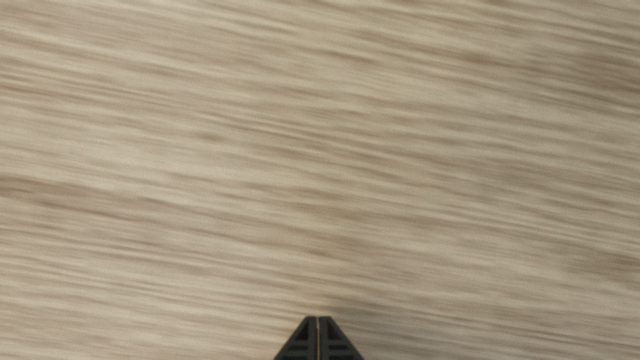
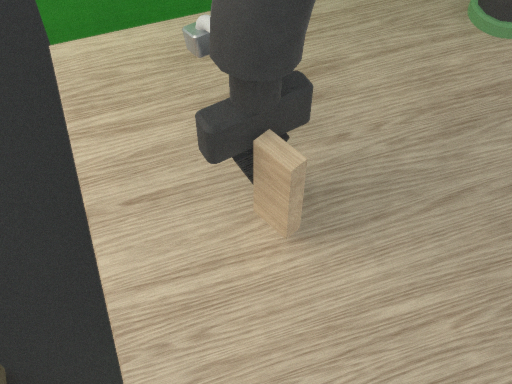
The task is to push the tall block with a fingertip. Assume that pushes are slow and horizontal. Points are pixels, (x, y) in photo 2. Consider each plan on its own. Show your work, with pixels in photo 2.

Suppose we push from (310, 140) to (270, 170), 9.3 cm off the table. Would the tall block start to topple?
Center of mass: (278, 187)
The push is 9.3 cm up, and the edge of the base is 1.0 cm past the center of mass.
Tipping takes table friction over about 0.1, and most tables have more.
Answer: Yes.

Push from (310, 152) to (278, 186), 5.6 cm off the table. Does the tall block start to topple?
Center of mass: (278, 187)
The push is 5.6 cm up, and the edge of the base is 1.0 cm past the center of mass.
Tipping takes table friction over about 0.2, and most tables have more.
Answer: Yes.
